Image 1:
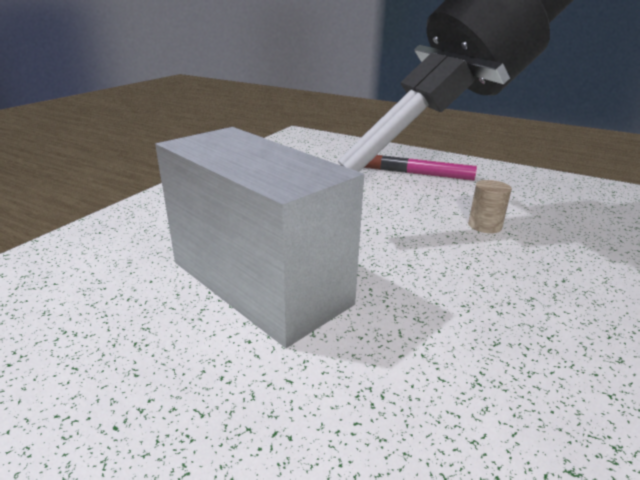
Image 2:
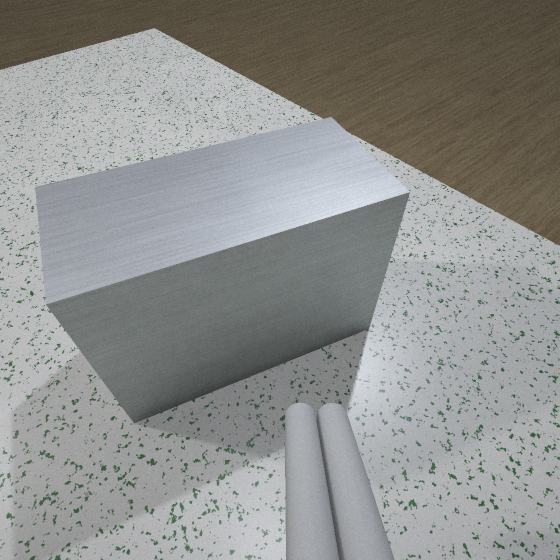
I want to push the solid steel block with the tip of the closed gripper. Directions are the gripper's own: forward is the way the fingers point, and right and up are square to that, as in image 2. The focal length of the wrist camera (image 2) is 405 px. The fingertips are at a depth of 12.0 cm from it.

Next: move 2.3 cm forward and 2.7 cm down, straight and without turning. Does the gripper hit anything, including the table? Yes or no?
No
